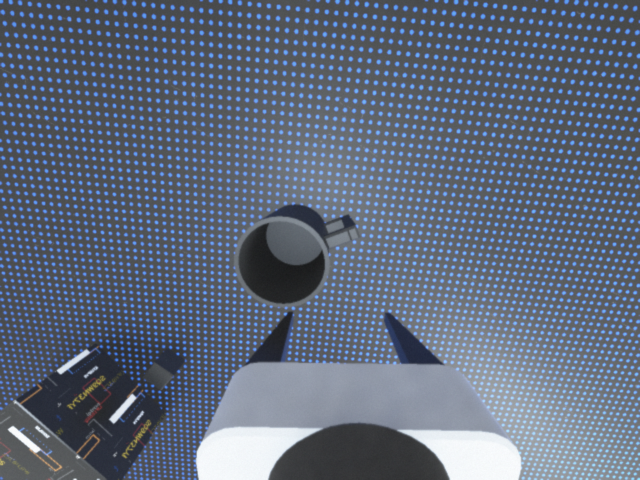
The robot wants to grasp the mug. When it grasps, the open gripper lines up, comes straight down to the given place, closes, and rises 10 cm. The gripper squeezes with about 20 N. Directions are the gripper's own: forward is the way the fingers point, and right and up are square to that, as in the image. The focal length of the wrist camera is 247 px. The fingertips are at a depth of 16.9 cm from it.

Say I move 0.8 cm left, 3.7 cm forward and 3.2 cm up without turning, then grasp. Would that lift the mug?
Yes

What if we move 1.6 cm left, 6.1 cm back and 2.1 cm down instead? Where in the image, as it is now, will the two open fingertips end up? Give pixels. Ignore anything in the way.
(245, 426) and (378, 428)

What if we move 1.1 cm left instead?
(277, 315) and (368, 316)
